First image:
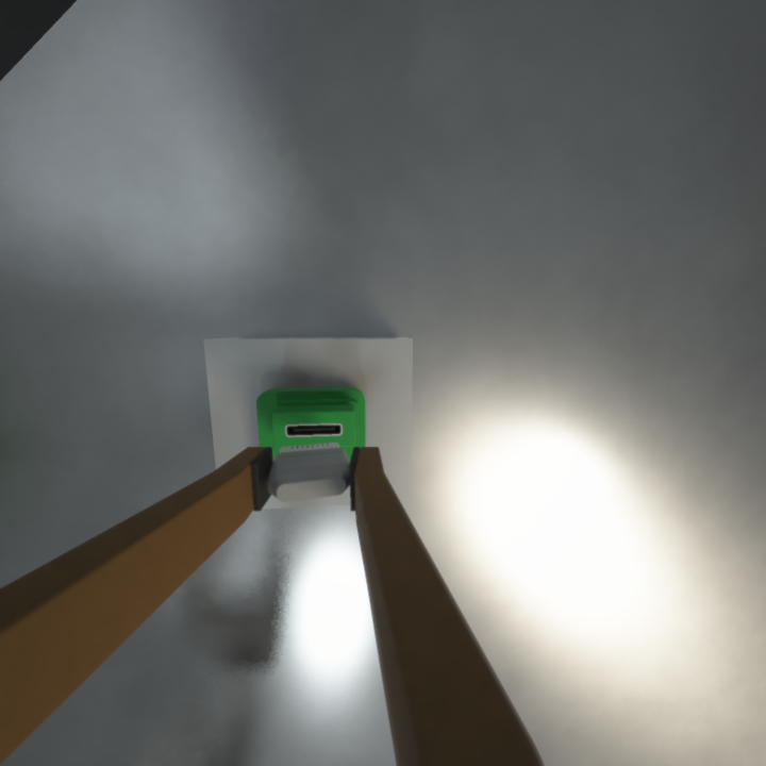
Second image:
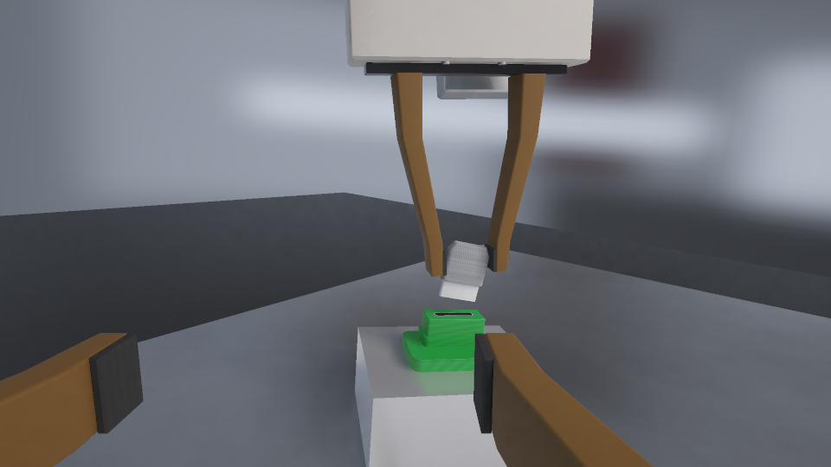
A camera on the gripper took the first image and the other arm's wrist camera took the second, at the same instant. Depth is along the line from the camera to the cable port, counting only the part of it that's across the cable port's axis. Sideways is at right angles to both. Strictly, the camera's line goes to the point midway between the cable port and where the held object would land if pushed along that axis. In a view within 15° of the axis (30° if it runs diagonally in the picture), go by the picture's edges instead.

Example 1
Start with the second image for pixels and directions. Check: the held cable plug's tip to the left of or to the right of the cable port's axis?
right

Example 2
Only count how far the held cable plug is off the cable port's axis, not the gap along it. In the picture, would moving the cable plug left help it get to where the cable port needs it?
Yes
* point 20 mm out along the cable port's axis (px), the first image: [307, 444]
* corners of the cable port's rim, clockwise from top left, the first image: [286, 426], [340, 424], [340, 434], [287, 435]
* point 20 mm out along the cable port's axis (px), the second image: [456, 286]

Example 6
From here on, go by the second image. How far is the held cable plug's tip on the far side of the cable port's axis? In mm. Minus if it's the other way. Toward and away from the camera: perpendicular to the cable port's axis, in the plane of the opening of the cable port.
-4
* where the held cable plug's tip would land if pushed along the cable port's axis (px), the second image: [455, 316]
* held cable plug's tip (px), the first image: [310, 448]
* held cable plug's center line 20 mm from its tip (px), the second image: [464, 270]
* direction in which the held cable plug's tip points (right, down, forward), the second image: [-0.22, 0.96, 0.16]
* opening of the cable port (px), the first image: [314, 430]
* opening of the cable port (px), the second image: [453, 314]
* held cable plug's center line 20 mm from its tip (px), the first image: [311, 467]
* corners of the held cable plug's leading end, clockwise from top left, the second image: [438, 294], [473, 300], [475, 302], [439, 296]
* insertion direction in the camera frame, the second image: [-0.07, 0.98, 0.20]
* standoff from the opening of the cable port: 13 mm
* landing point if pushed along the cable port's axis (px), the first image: [314, 438]
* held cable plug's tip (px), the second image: [456, 298]

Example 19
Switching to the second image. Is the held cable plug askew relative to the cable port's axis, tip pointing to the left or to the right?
left

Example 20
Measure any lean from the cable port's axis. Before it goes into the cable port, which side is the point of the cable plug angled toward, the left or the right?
It's angled toward the left.

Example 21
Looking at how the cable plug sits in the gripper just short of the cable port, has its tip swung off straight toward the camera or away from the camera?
Its tip has swung 3° toward the camera.

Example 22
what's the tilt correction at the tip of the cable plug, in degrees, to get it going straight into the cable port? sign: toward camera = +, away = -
-3°
